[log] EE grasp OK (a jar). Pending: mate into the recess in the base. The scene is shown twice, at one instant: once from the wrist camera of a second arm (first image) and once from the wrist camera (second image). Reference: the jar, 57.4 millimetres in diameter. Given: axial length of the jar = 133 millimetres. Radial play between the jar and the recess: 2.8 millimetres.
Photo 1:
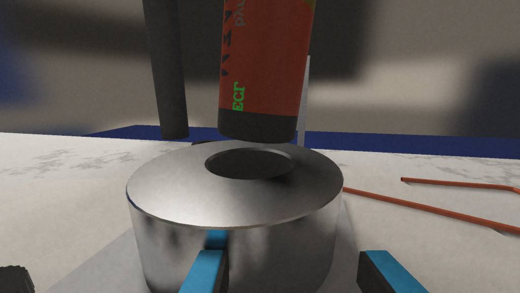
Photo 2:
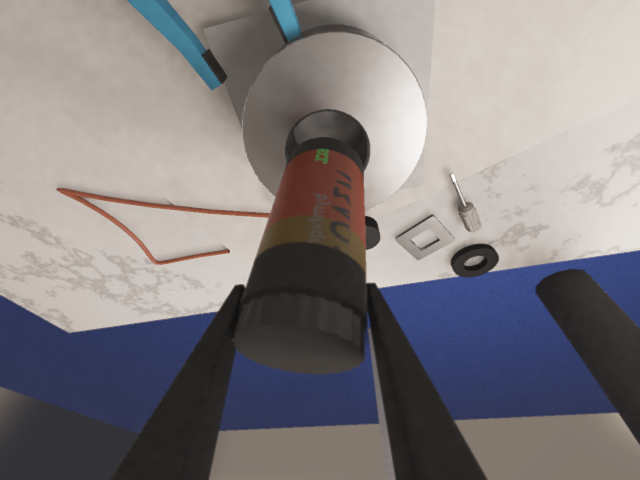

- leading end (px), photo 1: (256, 135)
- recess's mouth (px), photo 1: (250, 159)
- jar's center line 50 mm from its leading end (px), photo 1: (263, 64)
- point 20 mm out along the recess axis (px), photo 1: (250, 133)
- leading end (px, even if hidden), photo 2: (324, 172)
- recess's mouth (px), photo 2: (327, 154)
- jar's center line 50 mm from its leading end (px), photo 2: (318, 217)
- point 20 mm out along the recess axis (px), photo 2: (327, 166)
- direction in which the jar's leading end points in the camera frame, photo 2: [0.10, -0.73, 0.67]
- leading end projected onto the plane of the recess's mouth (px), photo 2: (325, 161)
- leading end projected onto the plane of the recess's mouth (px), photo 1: (256, 158)
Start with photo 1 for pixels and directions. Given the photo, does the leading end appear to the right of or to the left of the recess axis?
right
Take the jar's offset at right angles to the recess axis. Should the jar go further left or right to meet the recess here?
left
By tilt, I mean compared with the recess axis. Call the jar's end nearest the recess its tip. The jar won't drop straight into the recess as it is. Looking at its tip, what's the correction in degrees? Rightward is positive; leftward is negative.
+6°
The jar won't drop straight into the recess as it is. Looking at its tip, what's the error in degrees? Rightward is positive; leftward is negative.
-6°
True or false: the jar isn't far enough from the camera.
False
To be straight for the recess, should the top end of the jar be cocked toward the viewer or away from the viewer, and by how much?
Toward the viewer, 3°
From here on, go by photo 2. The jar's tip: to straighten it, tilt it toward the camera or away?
Away, by 5°.
